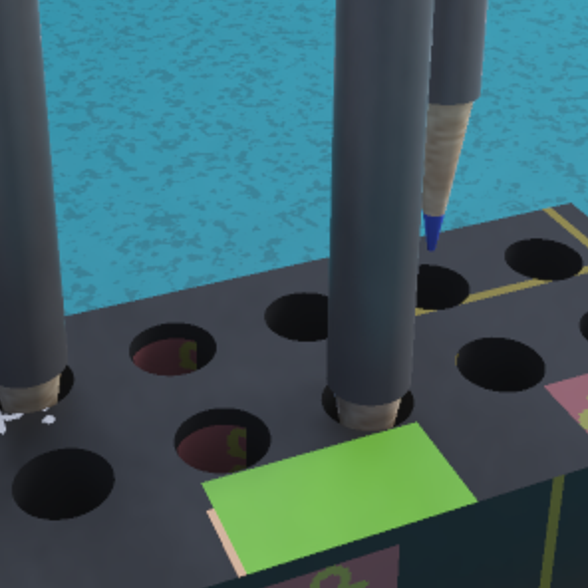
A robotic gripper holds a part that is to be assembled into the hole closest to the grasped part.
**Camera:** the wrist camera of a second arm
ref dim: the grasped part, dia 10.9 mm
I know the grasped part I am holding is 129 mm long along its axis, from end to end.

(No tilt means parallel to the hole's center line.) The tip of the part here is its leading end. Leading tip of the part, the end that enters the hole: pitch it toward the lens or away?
Away
